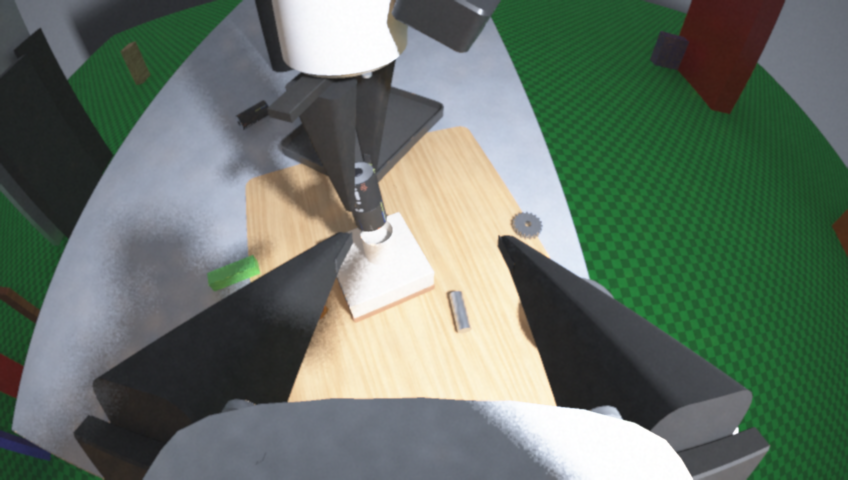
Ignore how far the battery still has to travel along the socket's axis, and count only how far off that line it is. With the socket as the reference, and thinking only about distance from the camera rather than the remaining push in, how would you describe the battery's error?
Closer to the camera than the target

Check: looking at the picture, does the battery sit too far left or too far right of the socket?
Too far left

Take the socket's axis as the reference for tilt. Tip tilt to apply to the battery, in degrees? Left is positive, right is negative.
+5°

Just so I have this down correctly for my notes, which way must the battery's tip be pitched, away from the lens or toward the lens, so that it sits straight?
Away

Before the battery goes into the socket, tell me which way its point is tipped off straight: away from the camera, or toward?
Toward

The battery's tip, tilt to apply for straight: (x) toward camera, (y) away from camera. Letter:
y
